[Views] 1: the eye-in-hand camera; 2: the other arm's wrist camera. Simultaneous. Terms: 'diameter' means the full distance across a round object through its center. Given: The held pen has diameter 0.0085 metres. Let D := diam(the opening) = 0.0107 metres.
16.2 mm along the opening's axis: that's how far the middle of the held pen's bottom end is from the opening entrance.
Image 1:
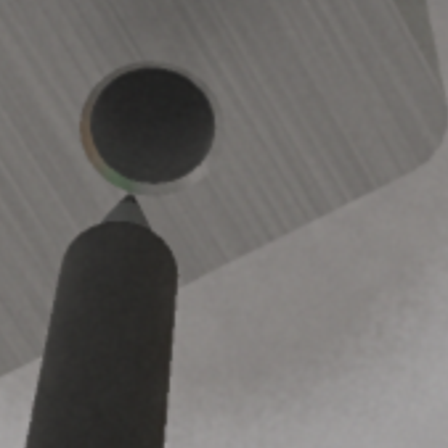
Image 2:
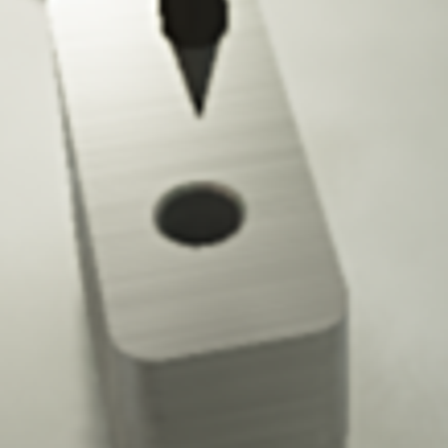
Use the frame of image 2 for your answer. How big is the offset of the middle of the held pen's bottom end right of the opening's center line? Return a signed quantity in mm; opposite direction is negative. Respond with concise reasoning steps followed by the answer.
Leading end at [199, 116], opening at [199, 213]
Gap along the axis ≈ 16.2 mm
Pushed straight in, it lands at [204, 208]
Its miss has a component of 4.7 px right
Scale that way ≈ 7.83 px/mm
Offset = 4.7 / 7.83 = 0.6 mm
Answer: 0.6
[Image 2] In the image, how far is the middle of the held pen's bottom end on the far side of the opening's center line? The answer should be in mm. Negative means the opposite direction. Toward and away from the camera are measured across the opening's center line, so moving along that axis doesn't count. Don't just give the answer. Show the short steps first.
Image 2: leading end at [199, 116], opening at [199, 213]
Image 1: leading end at [129, 198], opening at [152, 129]
Let g be the gap along the axis, d the offset away from image 2's camera, and s the offset to the right in image 2
s ≈ 0.6 mm
In image 2 it looks 12.0 mm out along the axis: 0.71 g + 0.71 d = 12.0
In image 1 it looks -1.0 mm across the axis (right is positive): -0.87 d - 0.49 s = -1.0
Solving: g = 16.1 mm, d = 0.8 mm
Answer: 0.8
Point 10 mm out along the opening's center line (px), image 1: [146, 172]
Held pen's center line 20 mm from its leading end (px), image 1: [114, 306]
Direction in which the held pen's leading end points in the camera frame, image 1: [-0.01, -0.37, 0.93]
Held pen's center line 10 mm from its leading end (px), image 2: [195, 55]
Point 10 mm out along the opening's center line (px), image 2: [196, 157]
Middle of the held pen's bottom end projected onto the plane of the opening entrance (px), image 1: [140, 126]
